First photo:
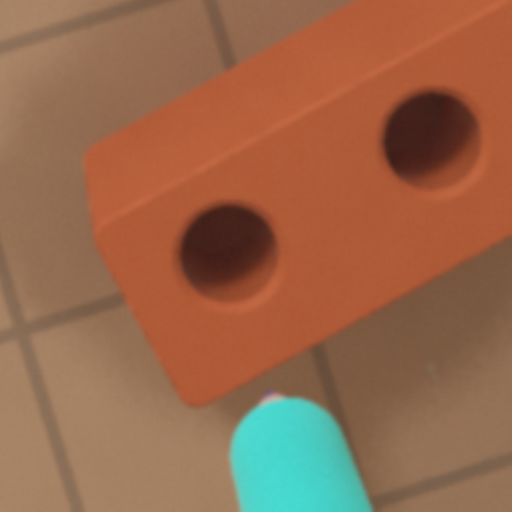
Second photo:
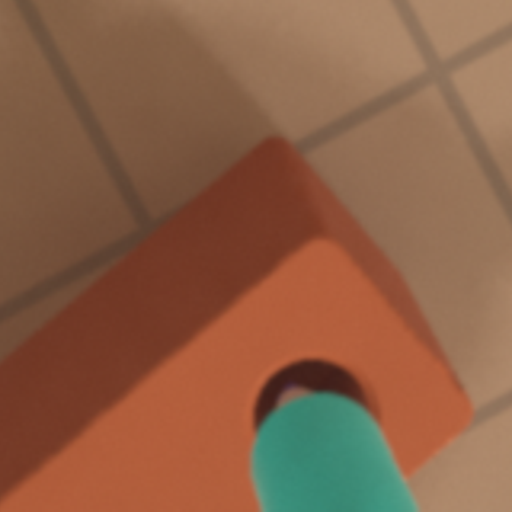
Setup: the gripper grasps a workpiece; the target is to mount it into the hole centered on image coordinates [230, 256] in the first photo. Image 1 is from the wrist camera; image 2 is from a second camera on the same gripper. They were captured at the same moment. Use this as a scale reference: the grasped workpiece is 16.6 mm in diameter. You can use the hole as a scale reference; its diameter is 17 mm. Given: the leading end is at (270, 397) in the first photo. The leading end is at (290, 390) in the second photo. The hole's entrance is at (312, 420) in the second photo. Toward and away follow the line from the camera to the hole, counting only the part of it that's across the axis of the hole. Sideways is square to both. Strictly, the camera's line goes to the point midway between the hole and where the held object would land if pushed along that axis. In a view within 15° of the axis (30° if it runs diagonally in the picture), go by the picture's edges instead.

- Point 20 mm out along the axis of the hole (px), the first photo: (246, 297)
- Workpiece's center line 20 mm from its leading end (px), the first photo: (287, 453)
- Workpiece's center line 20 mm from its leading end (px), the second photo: (317, 459)
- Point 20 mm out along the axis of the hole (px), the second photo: (334, 485)
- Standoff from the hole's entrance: 22.5 mm
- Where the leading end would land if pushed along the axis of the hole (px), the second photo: (269, 325)
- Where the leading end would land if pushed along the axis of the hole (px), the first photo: (250, 343)
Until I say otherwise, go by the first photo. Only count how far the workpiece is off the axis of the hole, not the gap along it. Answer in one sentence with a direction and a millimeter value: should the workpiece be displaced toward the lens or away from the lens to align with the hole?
It should be displaced 15.1 mm toward the lens.
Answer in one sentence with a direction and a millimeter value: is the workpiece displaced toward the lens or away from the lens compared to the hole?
It is displaced 15.1 mm away from the lens.
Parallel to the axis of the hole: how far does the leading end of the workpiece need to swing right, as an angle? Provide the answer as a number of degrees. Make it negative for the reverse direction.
-1.5
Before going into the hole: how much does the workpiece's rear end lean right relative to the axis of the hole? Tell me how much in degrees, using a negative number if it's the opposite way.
-1.5
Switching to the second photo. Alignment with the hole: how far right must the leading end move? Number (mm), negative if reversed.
1.6
